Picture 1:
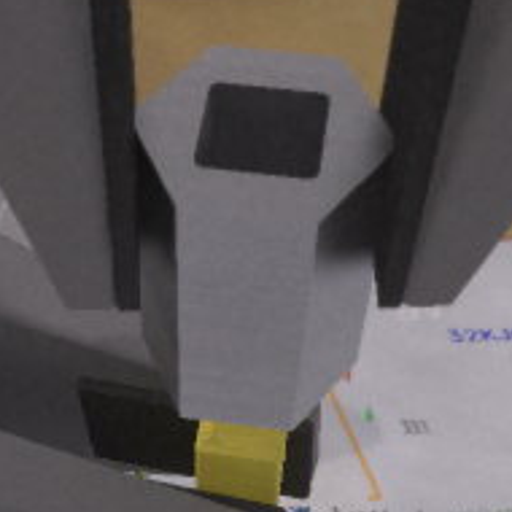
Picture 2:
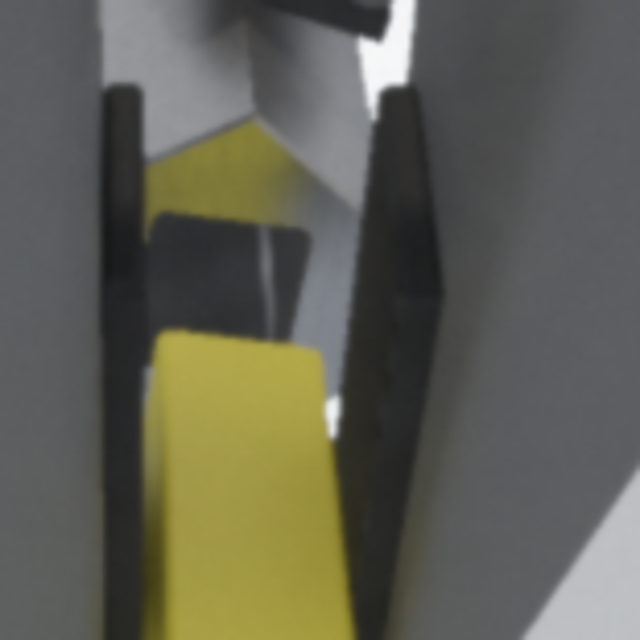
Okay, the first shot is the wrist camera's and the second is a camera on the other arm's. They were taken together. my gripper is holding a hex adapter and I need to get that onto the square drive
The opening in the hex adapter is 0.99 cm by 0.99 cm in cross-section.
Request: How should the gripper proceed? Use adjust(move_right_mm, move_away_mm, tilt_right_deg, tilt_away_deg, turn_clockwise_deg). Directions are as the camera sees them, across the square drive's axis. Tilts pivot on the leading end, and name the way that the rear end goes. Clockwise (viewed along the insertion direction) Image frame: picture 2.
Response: adjust(0.0, 0.0, 0, 0, 0)
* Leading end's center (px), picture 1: (248, 350)
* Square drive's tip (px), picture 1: (244, 412)
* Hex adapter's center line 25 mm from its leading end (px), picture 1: (261, 145)
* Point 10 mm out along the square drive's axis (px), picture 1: (248, 351)
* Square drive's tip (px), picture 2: (225, 400)
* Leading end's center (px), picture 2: (219, 300)
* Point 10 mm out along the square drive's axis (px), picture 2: (219, 300)
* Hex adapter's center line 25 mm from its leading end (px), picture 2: (205, 88)
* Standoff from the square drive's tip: 10 mm
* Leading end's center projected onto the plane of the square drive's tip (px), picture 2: (226, 400)
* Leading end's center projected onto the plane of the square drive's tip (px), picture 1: (244, 412)
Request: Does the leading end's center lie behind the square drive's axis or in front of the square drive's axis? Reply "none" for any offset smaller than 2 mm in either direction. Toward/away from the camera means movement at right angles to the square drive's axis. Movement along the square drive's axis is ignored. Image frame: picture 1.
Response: none
